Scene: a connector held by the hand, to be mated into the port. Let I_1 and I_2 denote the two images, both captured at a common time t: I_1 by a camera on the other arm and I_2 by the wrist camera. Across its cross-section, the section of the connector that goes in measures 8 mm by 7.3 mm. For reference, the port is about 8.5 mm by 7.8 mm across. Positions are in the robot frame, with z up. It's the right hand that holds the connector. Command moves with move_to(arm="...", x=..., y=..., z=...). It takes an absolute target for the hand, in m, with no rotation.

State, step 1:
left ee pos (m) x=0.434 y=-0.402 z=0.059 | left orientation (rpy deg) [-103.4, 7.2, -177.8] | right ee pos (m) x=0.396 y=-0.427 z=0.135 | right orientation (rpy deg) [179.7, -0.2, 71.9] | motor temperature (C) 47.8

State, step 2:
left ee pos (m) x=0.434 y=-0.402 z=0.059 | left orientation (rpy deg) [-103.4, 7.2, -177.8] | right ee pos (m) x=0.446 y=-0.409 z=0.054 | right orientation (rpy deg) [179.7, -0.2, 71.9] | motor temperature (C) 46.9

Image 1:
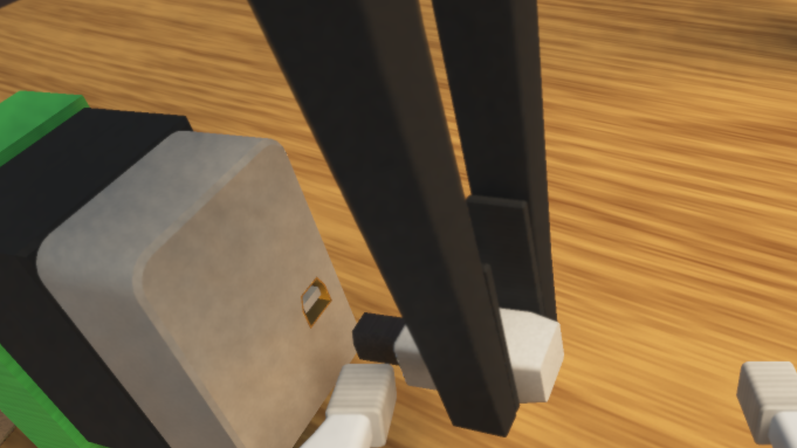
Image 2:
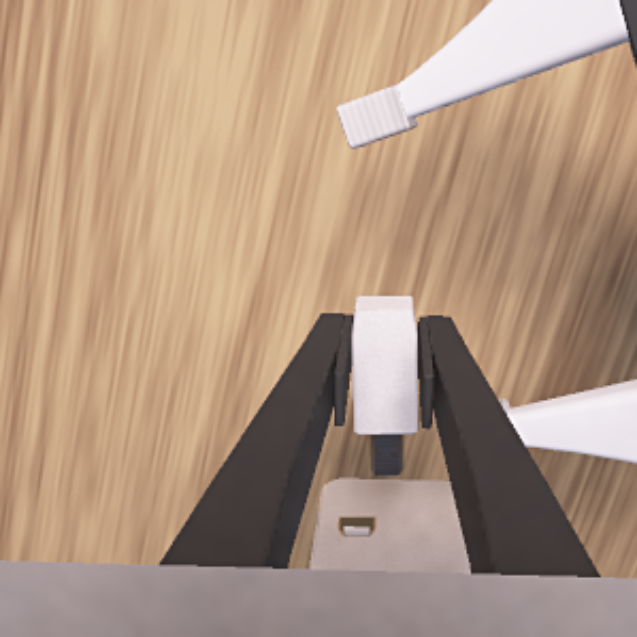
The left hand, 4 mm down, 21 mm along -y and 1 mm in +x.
move_to(arm="left", x=0.435, y=-0.423, z=0.055)
